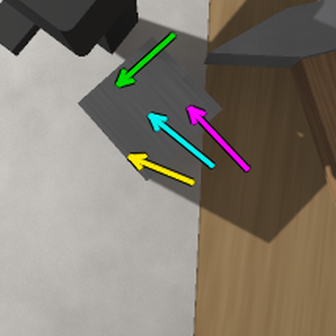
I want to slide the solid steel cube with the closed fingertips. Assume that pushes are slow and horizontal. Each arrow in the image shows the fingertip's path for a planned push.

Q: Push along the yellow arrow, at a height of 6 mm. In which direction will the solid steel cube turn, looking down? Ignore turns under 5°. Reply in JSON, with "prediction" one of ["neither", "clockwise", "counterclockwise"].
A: {"prediction": "clockwise"}
